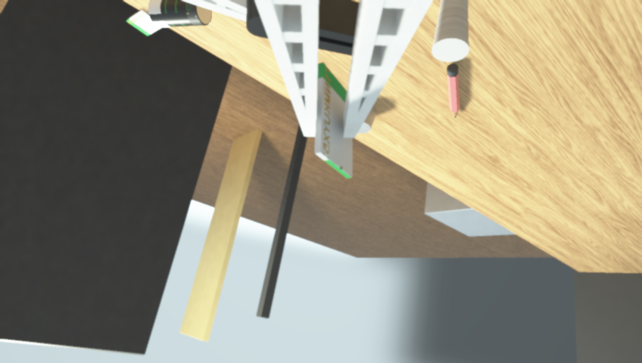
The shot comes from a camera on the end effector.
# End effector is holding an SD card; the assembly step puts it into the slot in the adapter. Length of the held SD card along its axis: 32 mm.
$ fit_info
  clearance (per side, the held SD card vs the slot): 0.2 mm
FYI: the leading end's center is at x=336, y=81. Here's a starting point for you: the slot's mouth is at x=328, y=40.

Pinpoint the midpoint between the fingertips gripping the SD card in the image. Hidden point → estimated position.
x=329, y=127
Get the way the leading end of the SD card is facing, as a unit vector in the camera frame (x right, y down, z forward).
[0.03, -0.94, 0.33]
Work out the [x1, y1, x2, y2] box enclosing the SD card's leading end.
[317, 61, 352, 98]
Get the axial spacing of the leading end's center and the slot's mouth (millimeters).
16.4 mm
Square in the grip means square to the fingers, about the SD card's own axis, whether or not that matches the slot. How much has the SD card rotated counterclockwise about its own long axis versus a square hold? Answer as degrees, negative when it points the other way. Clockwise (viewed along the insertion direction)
28.2
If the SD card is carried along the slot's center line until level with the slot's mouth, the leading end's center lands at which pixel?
x=333, y=41
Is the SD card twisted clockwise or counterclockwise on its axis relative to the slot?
Clockwise
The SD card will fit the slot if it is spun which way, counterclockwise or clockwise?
counterclockwise
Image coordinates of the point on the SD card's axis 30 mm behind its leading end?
x=334, y=160
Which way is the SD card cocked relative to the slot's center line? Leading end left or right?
Right
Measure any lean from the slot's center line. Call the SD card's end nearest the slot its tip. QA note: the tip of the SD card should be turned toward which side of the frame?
Left
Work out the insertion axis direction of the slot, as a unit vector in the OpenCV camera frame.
[-0.05, -0.95, 0.31]
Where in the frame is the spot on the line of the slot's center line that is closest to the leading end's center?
x=331, y=80
